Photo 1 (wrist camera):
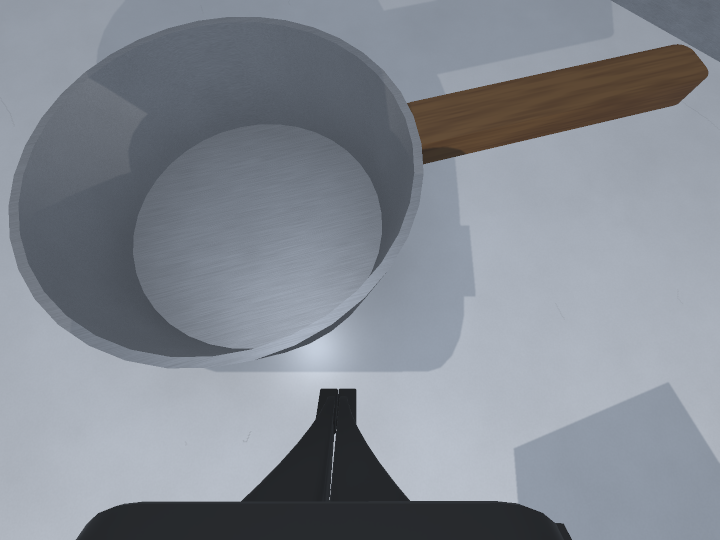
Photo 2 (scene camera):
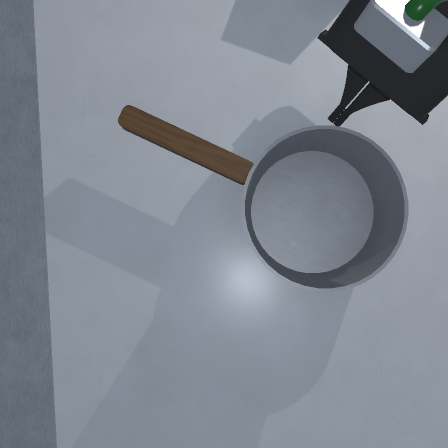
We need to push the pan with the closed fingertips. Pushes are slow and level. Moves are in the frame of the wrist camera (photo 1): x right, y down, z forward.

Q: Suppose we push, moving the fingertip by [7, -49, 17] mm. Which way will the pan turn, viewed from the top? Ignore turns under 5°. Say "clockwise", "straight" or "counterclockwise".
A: counterclockwise
